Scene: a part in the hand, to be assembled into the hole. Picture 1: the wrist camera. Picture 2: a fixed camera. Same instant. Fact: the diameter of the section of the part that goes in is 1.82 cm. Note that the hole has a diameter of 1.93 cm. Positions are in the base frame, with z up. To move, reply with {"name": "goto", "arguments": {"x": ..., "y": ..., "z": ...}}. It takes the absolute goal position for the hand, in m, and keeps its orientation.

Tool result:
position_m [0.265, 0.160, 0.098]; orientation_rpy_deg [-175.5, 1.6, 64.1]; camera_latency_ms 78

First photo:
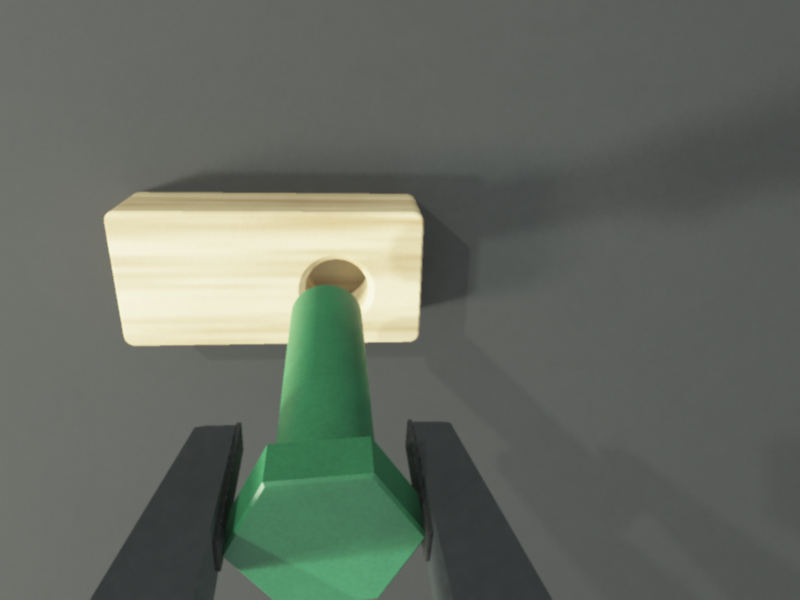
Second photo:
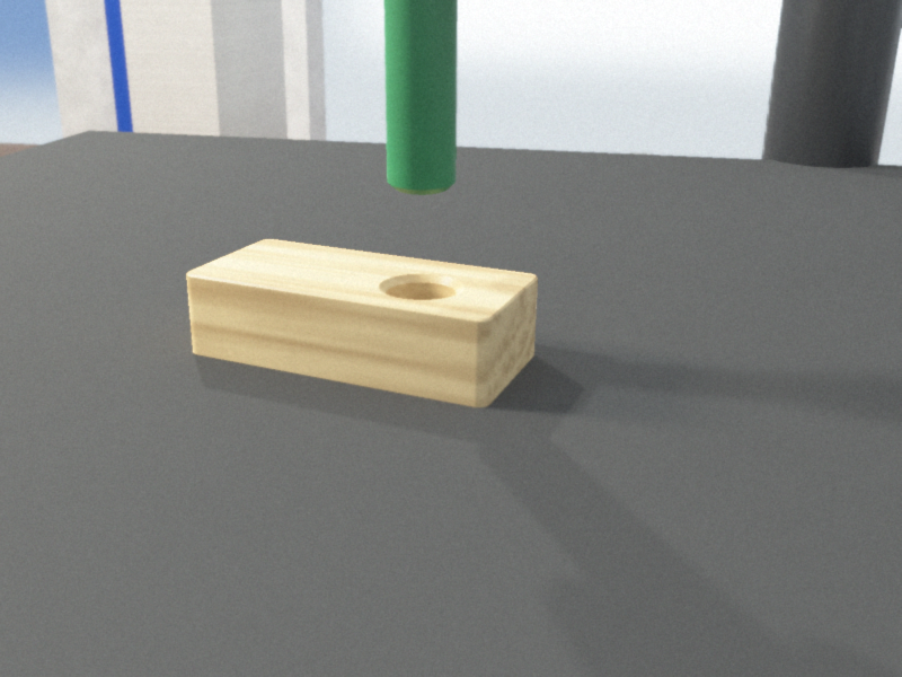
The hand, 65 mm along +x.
{"name": "goto", "arguments": {"x": 0.330, "y": 0.160, "z": 0.098}}
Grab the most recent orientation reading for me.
[-175.5, 1.6, 64.1]
